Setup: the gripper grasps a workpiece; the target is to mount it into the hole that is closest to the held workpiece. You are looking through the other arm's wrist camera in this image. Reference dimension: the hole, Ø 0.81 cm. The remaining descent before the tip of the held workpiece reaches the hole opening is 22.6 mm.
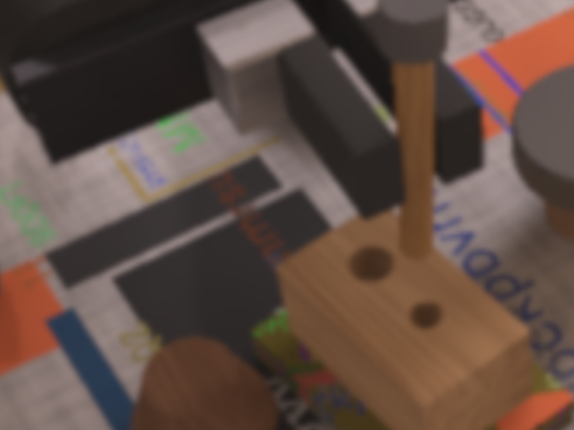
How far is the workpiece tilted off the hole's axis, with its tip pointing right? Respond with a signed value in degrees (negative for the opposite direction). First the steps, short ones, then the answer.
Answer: Tip at (416, 247)
50 mm back along its center line: (413, 64)
If it were straight, that would be at (396, 69)
The difference has a component of 17.5 px right
At about 5.24 px/mm, that's 17.5 / 5.24 = 3.3 mm
Its back end leans asin(3.3 / 50) = 4° that way, so its tip points left
So: -4
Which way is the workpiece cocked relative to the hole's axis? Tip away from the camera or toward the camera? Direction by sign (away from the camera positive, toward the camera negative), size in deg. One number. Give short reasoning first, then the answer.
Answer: Tip at (416, 247)
50 mm back along its center line: (413, 64)
If it were straight, that would be at (396, 69)
The difference has a component of 4.0 px away from the camera
At about 3.59 px/mm, that's 4.0 / 3.59 = 1.1 mm
Its back end leans asin(1.1 / 50) = 1° that way, so its tip points toward the camera
So: -1
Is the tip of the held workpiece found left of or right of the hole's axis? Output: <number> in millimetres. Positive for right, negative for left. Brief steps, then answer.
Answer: Tip at (416, 247), hole at (426, 314)
Gap along the axis ≈ 22.6 mm
Pushed straight in, it lands at (423, 312)
Its miss has a component of 2.1 px left
Scale that way ≈ 4.29 px/mm
Offset = 2.1 / 4.29 = 0.5 mm
So: -0.5
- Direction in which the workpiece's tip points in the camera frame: [-0.03, 0.56, 0.83]
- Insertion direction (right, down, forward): [0.03, 0.53, 0.84]
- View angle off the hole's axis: 39°
